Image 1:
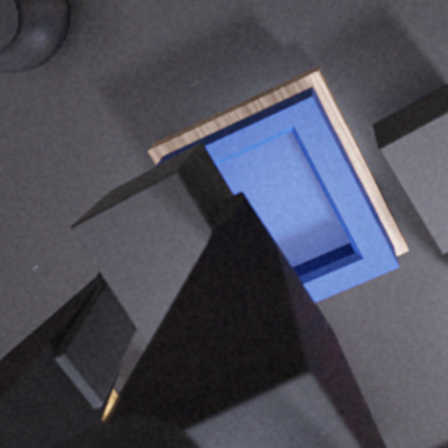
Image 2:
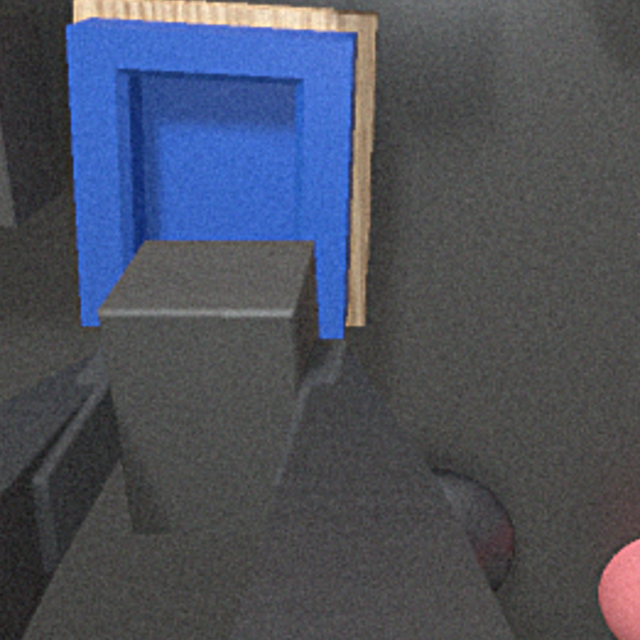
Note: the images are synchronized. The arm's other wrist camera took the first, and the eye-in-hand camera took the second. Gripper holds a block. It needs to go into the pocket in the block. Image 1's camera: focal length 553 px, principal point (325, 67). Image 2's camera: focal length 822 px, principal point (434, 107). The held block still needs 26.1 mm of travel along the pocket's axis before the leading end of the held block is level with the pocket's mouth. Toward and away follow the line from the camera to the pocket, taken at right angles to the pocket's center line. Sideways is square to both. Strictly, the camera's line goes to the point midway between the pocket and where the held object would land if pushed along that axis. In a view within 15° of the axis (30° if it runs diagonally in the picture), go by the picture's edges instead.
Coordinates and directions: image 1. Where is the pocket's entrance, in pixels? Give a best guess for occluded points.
(277, 217)
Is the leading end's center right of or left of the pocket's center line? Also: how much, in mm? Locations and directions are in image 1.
20.3 mm left
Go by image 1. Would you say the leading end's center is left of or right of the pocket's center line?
Left
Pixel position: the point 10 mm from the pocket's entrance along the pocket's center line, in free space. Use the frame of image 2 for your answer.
(196, 213)
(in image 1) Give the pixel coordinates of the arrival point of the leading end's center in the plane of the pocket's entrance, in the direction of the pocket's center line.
(216, 187)
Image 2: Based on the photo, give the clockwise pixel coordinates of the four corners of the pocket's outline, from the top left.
(124, 77), (294, 87), (290, 303), (132, 295)
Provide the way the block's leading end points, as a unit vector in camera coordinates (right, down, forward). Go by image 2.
[0.00, -0.33, 0.94]
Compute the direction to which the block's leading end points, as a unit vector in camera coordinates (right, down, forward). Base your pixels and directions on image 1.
[0.04, -0.16, 0.99]
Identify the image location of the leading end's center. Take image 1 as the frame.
(197, 232)
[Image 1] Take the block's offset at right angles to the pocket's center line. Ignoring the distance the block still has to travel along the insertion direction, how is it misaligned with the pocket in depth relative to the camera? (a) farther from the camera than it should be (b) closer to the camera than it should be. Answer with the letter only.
b
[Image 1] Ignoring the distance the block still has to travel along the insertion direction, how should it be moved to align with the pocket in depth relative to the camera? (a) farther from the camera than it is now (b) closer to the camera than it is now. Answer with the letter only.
a
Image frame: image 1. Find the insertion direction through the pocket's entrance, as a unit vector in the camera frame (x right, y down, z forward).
[0.00, -0.24, 0.97]
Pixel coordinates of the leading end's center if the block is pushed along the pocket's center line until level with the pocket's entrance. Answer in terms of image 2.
(269, 277)
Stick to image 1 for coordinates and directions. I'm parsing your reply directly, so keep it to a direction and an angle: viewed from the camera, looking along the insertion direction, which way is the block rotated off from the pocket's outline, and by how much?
counterclockwise 3.3°
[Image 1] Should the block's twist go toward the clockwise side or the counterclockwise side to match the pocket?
clockwise
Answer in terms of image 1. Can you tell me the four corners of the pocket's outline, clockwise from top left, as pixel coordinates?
(195, 177), (291, 133), (356, 256), (264, 295)
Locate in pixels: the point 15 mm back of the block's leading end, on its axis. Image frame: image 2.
(218, 402)
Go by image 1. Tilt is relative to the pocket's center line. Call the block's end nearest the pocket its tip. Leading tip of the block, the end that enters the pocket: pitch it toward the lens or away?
Toward the lens
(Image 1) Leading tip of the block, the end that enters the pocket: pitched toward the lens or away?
Away
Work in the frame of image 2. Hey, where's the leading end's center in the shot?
(240, 343)
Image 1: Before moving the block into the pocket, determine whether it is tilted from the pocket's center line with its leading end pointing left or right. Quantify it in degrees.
3.7° right
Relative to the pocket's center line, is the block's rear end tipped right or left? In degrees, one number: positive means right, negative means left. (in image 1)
-3.7
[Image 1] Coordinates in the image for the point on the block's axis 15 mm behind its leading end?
(180, 262)
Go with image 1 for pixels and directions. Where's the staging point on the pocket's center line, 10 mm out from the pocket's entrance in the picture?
(274, 235)
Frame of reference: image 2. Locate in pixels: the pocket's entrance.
(210, 194)
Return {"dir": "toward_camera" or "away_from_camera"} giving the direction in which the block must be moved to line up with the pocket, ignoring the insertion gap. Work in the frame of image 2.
{"dir": "toward_camera"}
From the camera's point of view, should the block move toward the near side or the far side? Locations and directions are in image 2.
Toward the near side.
